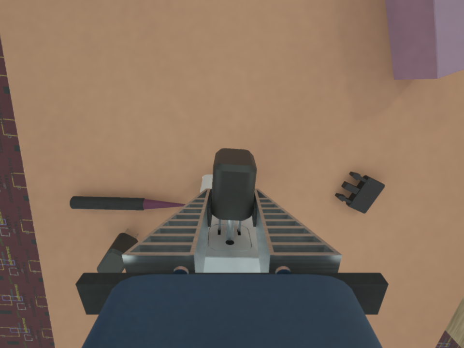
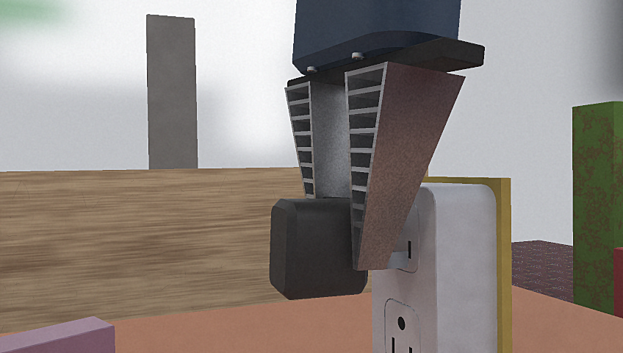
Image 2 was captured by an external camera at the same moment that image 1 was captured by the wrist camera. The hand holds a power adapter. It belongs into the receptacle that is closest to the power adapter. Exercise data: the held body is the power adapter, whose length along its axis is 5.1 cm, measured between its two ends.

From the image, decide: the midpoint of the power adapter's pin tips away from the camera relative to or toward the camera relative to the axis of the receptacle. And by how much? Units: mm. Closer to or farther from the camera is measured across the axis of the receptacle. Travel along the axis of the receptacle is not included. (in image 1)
away, 3.3 mm

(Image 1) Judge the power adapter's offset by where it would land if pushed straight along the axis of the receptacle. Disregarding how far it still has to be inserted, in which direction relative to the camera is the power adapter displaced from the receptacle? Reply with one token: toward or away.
away

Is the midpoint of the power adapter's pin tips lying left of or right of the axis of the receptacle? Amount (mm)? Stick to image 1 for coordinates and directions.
left, 0.3 mm

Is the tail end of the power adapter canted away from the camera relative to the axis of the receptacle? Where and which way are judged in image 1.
no

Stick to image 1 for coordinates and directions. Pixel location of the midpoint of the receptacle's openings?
(229, 236)

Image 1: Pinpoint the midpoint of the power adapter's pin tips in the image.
(229, 233)

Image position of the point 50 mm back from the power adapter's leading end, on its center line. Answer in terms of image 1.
(235, 157)

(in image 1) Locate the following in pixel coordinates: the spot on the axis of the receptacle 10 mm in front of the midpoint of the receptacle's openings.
(230, 222)

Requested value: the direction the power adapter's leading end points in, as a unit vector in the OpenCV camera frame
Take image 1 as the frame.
[-0.07, 0.93, 0.37]

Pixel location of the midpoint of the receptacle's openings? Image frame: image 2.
(400, 234)

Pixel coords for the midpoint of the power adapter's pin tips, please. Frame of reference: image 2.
(399, 242)

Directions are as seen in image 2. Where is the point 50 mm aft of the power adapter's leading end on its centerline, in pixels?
(280, 248)

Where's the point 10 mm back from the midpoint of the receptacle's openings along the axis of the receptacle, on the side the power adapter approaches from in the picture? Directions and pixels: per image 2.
(378, 236)

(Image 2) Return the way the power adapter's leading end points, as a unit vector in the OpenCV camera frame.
[0.92, 0.02, 0.39]

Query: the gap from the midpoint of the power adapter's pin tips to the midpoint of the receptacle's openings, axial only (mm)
0.5 mm

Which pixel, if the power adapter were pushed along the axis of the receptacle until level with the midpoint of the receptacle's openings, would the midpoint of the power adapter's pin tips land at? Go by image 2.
(400, 242)

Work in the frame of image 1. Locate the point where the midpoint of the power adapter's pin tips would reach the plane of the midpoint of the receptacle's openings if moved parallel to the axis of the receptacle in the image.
(229, 233)
